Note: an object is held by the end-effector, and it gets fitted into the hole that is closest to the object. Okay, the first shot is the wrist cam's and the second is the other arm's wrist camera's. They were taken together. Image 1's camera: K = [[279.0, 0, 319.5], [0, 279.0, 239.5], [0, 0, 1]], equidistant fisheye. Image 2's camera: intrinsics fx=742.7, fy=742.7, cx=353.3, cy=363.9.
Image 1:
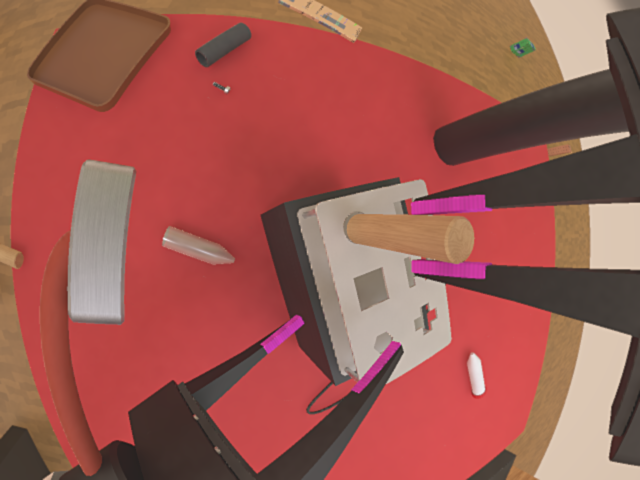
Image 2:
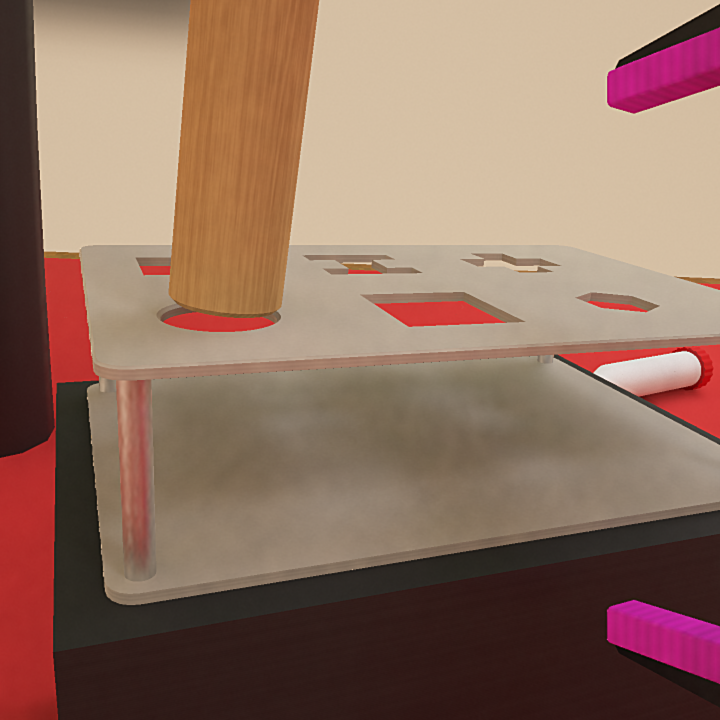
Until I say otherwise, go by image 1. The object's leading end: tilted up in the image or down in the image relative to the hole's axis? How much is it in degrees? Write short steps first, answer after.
Leading end at x=359, y=228
50 mm back along its center line: x=409, y=234
If it were straight, that would be at x=409, y=225
The difference has a component of 8.9 px down in the image
At about 2.02 px/mm, that's 8.9 / 2.02 = 4.4 mm
Its back end leans asin(4.4 / 50) = 5° that way, so its leading end points up in the image
So: 5° up
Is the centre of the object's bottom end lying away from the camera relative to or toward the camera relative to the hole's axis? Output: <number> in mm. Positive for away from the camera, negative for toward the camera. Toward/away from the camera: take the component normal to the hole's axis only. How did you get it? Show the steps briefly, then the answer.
Image 1: leading end at x=359, y=228, hole at x=357, y=227
Image 2: leading end at x=225, y=303, hole at x=219, y=314
Let g be the gap along the axis, d the offset away from image 1's camera, and s the offset downward in image 1
s ≈ 1.0 mm
In image 1 it looks 0.9 mm out along the axis: 0.5 g + 0.87 d = 0.9
In image 2 it looks 1.9 mm out along the axis: 0.97 g + 0.26 d = 1.9
Solving: g = 2.0 mm, d = -0.1 mm
So: -0.1
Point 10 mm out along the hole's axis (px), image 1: x=365, y=226
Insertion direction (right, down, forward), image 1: [-0.37, 0.00, 0.93]
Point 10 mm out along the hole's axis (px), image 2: x=219, y=258
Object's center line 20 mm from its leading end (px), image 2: x=236, y=188
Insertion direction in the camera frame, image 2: [-0.06, 0.95, 0.32]
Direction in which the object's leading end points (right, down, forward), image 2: [-0.15, 0.94, 0.30]
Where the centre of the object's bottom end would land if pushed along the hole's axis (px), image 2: x=225, y=315
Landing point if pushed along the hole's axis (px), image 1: x=357, y=229
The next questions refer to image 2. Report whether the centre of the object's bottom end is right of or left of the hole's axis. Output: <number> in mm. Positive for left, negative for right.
-1.0
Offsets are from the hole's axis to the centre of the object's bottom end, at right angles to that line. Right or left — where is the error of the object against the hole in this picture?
Right
